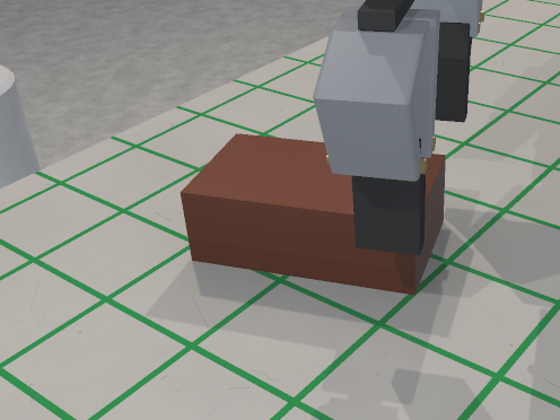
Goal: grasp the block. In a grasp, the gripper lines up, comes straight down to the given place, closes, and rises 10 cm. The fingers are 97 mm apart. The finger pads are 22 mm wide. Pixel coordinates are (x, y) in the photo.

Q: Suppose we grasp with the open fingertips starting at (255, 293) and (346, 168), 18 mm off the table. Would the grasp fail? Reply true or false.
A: false
